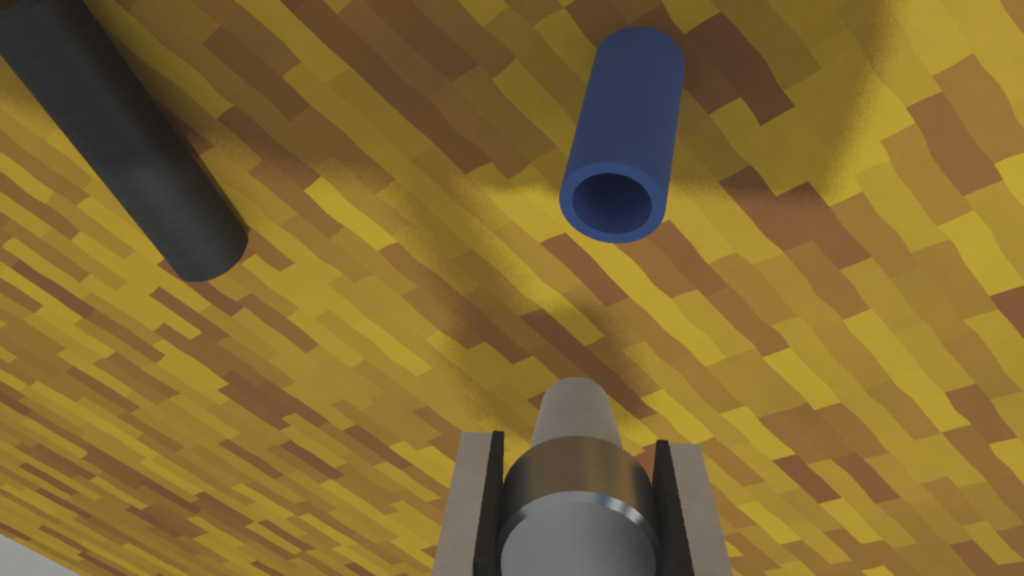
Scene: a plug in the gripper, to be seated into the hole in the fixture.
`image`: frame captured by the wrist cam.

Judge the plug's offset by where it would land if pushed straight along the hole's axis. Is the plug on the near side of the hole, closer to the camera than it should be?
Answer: No
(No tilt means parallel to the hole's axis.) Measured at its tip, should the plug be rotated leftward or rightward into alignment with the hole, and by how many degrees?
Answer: Rightward, 6°
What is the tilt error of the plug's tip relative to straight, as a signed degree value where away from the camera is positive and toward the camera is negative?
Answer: +26°
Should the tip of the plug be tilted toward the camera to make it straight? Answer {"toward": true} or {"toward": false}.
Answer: {"toward": true}
